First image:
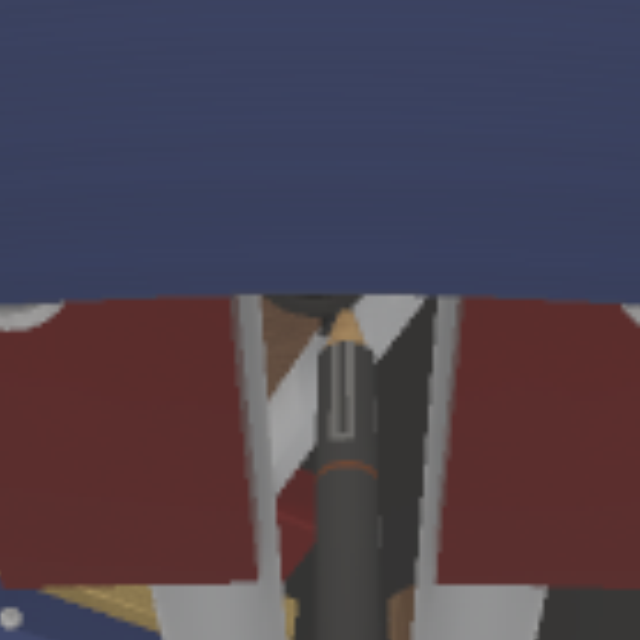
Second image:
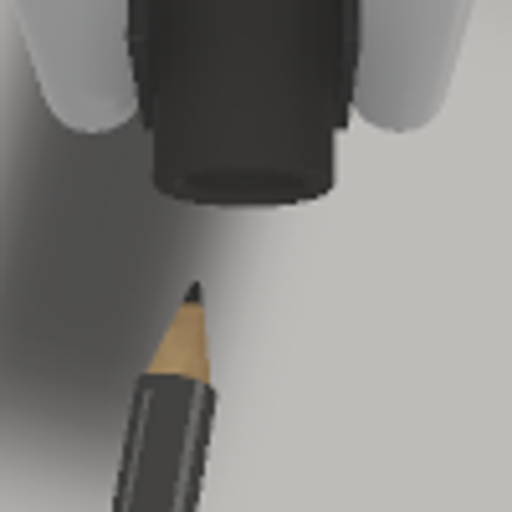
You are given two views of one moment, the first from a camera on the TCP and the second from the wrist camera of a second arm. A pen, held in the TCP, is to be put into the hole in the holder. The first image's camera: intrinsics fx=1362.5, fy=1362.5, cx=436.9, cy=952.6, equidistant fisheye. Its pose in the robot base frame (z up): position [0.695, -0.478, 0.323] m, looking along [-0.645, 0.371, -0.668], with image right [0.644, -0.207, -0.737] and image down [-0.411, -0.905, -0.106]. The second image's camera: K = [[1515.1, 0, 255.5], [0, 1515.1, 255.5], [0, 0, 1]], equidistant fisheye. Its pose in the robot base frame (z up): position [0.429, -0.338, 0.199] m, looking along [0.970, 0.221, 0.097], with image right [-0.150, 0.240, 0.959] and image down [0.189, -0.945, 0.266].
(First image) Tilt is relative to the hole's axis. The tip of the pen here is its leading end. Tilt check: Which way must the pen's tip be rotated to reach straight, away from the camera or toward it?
The tip must be rotated 15° away from the camera.

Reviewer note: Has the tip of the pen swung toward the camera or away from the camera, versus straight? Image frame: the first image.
The tip has swung 15° toward the camera.

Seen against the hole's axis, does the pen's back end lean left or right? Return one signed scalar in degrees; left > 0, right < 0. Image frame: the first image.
-2

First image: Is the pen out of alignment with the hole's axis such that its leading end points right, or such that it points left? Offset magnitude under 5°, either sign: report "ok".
ok

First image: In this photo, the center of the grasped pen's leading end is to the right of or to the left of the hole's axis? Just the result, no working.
right

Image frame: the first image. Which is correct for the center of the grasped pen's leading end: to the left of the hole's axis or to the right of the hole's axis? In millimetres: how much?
right, 5.7 mm
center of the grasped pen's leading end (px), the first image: (346, 302)
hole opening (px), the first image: (313, 267)
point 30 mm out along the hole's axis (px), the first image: (305, 364)
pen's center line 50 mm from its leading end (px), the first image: (347, 554)
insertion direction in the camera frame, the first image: [-0.03, -0.86, 0.52]
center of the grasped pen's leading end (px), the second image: (196, 282)
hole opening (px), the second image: (243, 187)
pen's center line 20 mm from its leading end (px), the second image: (165, 448)
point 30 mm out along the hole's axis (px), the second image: (240, 451)
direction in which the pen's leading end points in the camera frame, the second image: [0.15, -0.90, 0.40]
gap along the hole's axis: 10.7 mm
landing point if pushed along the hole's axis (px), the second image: (198, 191)
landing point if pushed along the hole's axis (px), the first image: (347, 270)

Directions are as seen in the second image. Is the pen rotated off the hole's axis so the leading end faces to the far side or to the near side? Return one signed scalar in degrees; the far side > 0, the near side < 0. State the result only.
13

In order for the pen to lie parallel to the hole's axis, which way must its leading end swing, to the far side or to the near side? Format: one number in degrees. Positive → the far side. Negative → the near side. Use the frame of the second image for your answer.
-13
